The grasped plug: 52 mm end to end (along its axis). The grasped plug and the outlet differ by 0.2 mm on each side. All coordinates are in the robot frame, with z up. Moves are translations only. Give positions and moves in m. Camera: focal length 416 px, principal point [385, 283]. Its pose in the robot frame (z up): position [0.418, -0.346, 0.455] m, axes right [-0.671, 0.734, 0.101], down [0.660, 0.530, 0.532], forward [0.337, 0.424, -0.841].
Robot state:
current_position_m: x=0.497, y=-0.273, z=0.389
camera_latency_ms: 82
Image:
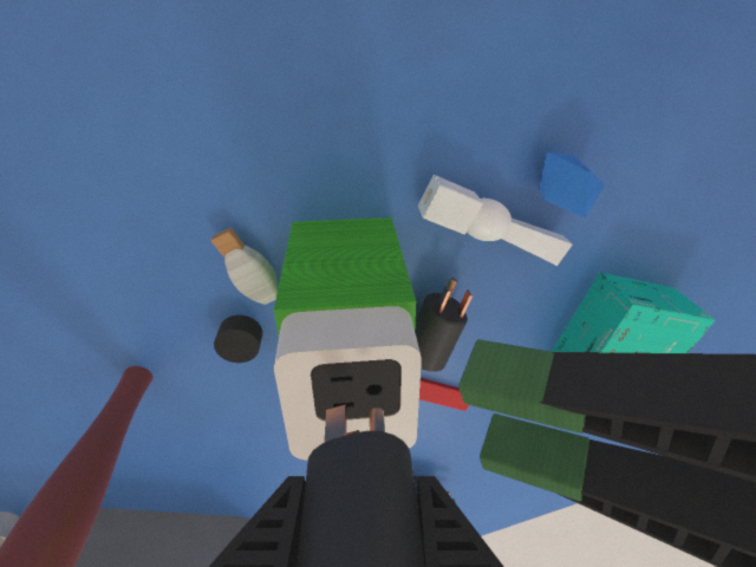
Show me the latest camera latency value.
82 ms
